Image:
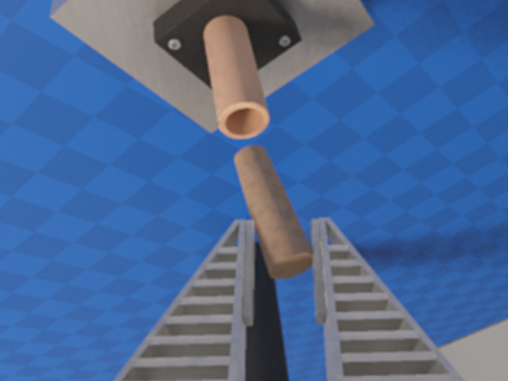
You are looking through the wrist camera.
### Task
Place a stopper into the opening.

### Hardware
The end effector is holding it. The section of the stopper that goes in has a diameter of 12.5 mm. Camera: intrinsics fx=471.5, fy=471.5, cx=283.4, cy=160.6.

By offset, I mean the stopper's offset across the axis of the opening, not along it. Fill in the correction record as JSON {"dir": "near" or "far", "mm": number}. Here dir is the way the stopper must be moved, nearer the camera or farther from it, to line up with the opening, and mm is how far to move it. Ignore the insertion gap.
{"dir": "near", "mm": 4}

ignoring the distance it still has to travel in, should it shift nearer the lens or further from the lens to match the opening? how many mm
nearer the lens, 4 mm

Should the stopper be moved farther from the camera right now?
No

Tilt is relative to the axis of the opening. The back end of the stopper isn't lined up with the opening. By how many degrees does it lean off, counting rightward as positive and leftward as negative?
+7.0°

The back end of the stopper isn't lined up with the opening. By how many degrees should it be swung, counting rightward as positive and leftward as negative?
-7.0°

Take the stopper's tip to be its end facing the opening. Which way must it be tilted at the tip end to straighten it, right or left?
right
